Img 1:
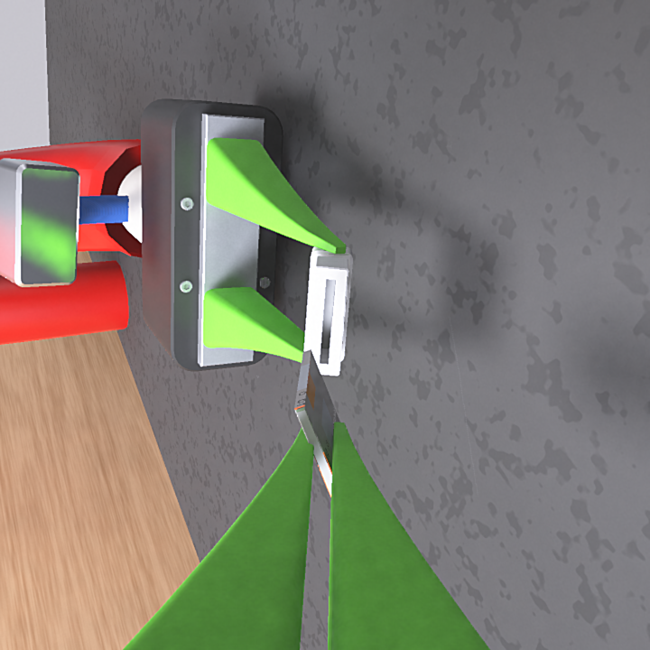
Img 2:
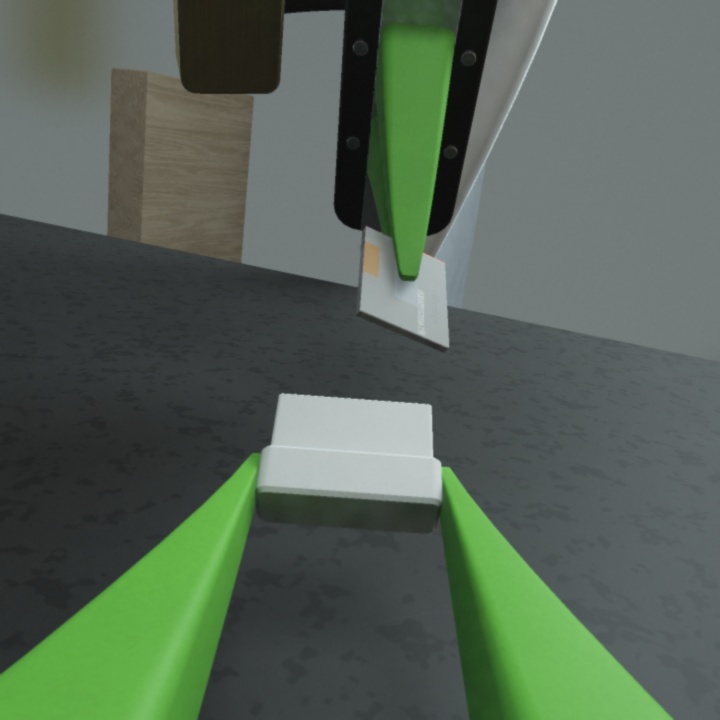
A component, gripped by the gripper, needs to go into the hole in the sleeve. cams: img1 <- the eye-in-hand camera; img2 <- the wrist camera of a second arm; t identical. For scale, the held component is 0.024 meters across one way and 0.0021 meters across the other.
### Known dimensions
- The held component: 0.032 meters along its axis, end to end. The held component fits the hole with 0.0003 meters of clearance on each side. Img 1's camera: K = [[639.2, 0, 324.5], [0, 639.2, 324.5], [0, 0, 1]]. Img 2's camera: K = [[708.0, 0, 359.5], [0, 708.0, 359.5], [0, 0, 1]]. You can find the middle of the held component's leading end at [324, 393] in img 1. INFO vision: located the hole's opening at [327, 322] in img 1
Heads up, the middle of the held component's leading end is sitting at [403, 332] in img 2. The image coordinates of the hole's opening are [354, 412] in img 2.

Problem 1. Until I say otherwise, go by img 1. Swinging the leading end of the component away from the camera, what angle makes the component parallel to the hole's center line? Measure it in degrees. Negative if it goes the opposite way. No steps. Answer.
0
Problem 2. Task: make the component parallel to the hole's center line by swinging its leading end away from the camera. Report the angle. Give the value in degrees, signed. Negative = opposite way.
0
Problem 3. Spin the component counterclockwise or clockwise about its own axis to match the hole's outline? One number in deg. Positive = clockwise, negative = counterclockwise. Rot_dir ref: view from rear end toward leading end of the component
25
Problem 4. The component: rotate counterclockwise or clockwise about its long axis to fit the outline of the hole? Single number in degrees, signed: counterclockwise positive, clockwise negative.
-25
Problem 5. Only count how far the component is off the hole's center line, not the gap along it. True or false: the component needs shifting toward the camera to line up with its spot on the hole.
True
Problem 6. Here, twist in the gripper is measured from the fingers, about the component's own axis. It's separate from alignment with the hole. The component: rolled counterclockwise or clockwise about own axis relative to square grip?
counterclockwise
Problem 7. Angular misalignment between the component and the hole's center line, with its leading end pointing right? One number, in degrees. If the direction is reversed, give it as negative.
0
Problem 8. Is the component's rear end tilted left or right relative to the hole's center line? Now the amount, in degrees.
0°
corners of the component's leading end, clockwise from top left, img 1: [303, 351], [311, 348], [345, 434], [337, 436]
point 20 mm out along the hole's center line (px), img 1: [326, 347]
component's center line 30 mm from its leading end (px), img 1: [321, 455]
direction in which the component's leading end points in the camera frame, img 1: [0.02, -0.31, 0.95]
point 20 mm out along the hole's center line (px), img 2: [358, 343]
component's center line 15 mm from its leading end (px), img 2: [403, 289]
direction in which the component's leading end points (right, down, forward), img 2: [-0.05, 0.73, -0.68]
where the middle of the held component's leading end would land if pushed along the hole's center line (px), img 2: [402, 417]
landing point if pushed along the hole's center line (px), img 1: [326, 357]
